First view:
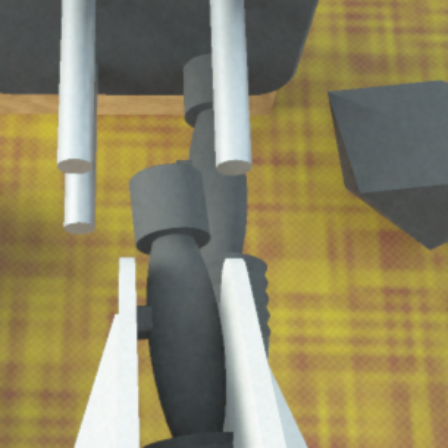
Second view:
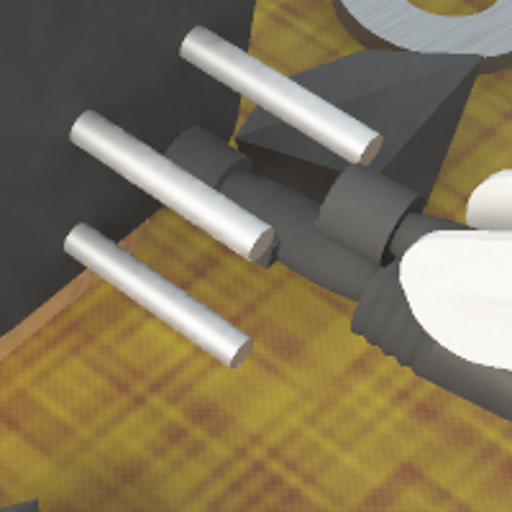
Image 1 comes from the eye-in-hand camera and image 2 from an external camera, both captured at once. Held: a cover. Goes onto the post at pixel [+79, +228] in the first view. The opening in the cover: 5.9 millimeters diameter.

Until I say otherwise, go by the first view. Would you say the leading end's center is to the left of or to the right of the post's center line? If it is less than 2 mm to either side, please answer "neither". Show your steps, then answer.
Leading end at [165, 179], post at [79, 228]
Gap along the axis ≈ 2.2 mm
Pushed straight on, it lands at [165, 166]
Its miss has a component of 84.5 px to the right
Scale that way ≈ 6.12 px/mm
Offset = 84.5 / 6.12 = 13.8 mm
Answer: Right
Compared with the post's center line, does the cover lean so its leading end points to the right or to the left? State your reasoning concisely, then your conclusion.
Leading end at [165, 179]
30 mm back along its center line: [189, 372]
If it were straight, that would be at [167, 373]
The difference has a component of 22.0 px to the right
At about 7.18 px/mm, that's 22.0 / 7.18 = 3.1 mm
Its rear end leans asin(3.1 / 30) = 6° that way, so its leading end points to the left
Answer: Left
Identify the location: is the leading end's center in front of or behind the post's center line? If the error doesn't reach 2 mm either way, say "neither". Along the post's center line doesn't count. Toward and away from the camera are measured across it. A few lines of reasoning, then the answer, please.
The first view: leading end at [165, 179], post at [79, 228]
The second view: leading end at [337, 197], post at [242, 353]
Let g be the gap along the axis, d the offset away from the first view's camera, and s the offset to the right in the first view
s ≈ 13.8 mm
In the first view it looks -7.7 mm out along the axis: 0.92 g + 0.39 d - 0.02 s = -7.7
In the second view it looks -25.2 mm across the axis (down is positive): 0.56 d - 0.83 s = -25.2
Solving: g = 2.3 mm, d = -24.5 mm
Answer: In front
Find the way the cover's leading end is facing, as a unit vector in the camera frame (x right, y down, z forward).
[-0.09, -0.92, 0.39]
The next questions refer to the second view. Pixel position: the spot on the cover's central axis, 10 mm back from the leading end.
[400, 230]
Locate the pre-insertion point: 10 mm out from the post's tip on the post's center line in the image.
[296, 392]
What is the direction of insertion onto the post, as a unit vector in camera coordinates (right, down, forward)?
[-0.70, -0.55, 0.46]
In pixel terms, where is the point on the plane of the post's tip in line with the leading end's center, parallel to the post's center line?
[324, 189]
